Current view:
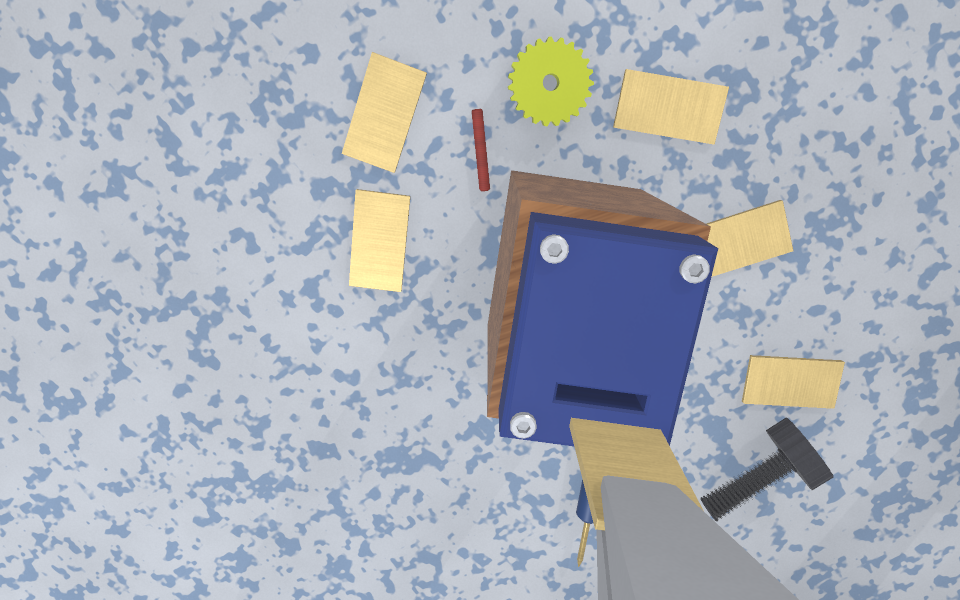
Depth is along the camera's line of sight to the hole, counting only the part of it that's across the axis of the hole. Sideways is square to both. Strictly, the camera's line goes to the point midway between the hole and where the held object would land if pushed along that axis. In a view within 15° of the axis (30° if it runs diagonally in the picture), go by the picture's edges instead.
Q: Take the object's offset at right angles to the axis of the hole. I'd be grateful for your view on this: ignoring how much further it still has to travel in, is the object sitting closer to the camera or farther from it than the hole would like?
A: closer
